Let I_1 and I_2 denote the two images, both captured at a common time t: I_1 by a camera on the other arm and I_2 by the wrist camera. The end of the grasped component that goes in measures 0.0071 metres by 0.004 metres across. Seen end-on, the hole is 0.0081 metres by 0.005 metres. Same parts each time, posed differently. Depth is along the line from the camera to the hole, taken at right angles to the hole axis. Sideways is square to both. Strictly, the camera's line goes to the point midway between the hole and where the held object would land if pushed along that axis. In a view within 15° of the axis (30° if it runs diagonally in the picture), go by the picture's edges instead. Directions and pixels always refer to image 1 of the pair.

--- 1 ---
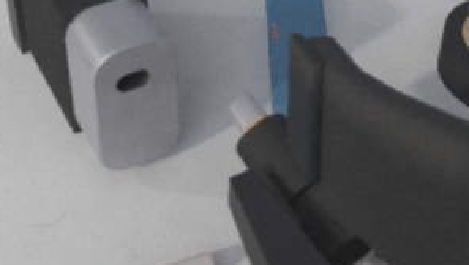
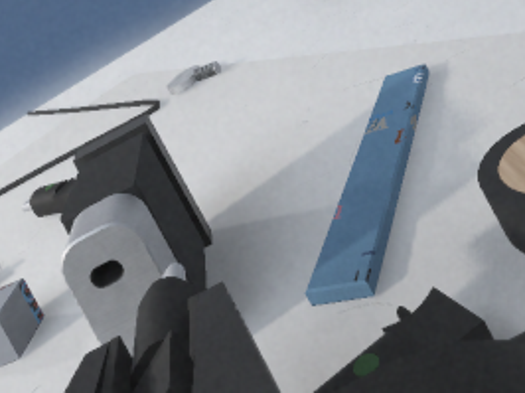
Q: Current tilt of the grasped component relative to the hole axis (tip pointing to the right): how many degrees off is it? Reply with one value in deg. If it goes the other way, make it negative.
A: 1
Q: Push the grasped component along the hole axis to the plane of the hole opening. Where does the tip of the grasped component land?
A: [203, 56]

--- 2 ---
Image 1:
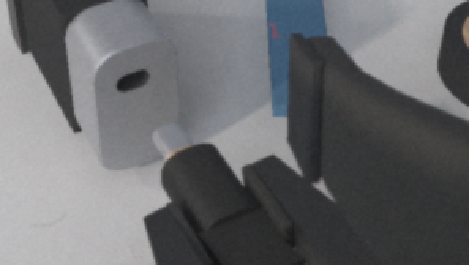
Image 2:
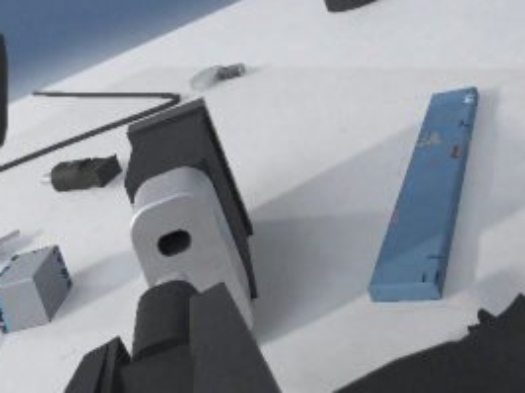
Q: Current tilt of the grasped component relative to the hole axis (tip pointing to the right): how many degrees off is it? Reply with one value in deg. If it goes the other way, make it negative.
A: 0
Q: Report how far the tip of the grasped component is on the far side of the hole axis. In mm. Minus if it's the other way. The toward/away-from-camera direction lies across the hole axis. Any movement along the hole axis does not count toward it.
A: 0
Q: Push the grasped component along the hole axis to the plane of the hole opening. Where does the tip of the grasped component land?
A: [133, 80]

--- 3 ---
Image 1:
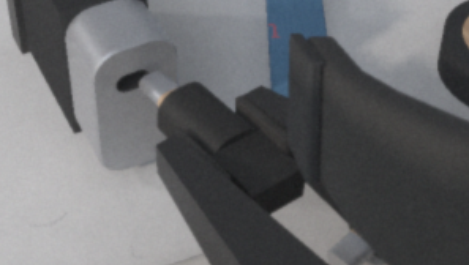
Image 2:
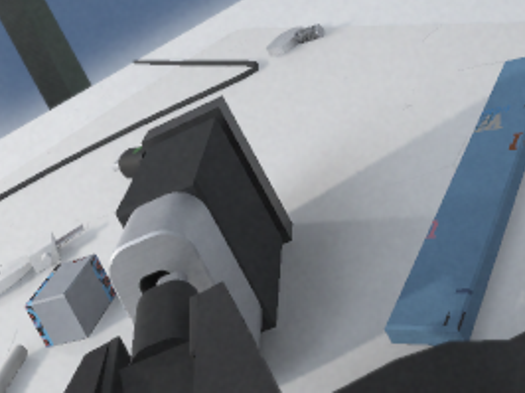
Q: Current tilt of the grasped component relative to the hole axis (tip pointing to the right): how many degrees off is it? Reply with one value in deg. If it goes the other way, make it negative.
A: -11
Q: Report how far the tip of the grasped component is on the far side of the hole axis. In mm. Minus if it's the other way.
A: 2
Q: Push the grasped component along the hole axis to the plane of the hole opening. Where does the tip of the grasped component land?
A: [148, 76]

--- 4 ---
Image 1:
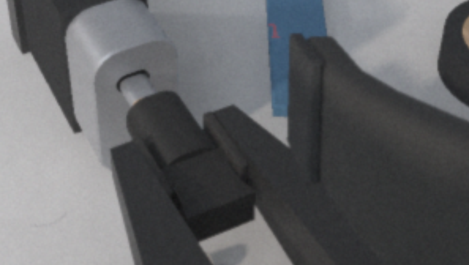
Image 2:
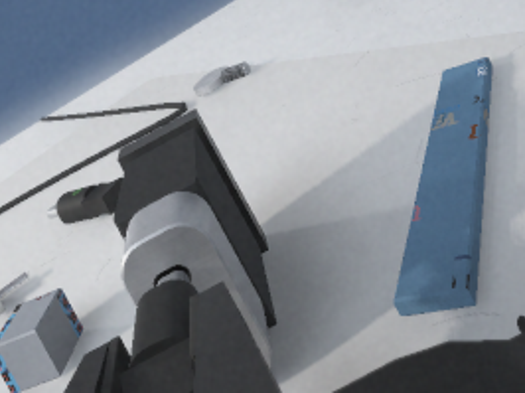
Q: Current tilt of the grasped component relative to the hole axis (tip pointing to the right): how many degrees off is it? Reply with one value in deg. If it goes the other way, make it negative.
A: 0
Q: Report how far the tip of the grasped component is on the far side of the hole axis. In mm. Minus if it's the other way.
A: 0
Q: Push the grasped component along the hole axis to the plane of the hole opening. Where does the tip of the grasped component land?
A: [133, 81]

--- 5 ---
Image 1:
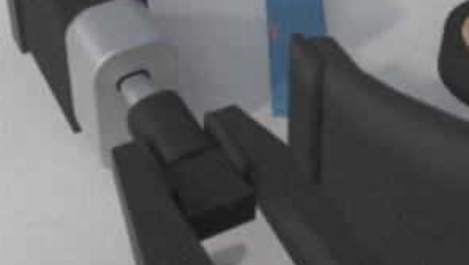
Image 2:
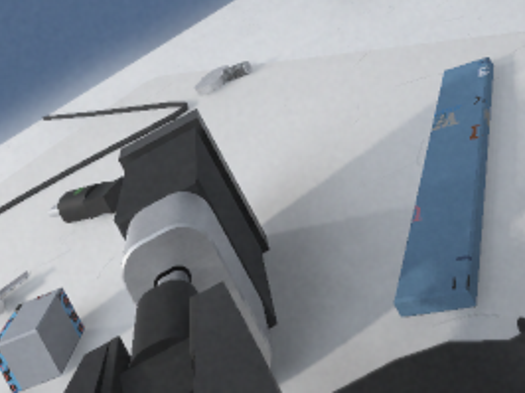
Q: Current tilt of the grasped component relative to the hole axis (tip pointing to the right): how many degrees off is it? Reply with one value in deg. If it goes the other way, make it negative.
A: 0
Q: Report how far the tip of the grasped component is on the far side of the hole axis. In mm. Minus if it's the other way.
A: 0
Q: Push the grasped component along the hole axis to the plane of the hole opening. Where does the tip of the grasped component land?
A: [133, 81]

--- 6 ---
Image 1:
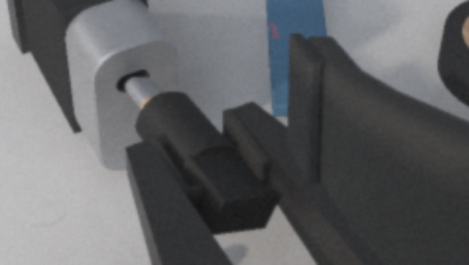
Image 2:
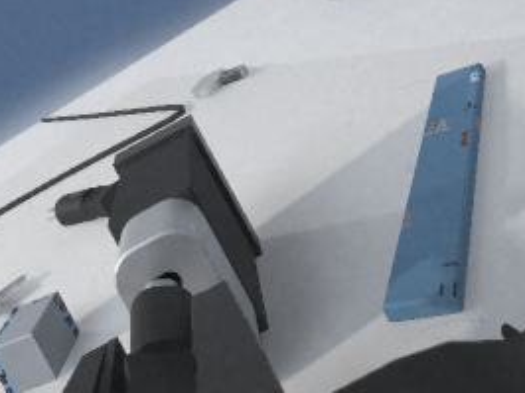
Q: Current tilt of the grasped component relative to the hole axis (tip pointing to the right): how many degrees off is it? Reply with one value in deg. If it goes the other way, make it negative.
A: -5
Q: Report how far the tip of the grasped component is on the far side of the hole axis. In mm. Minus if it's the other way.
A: -1
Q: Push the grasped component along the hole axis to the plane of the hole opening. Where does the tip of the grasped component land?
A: [133, 76]
